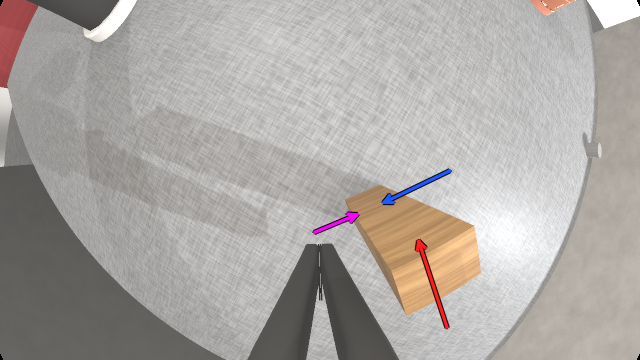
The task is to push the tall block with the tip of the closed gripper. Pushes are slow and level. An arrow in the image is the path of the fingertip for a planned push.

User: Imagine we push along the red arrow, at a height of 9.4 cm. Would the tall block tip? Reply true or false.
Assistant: true

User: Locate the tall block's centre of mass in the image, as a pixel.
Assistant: (389, 224)
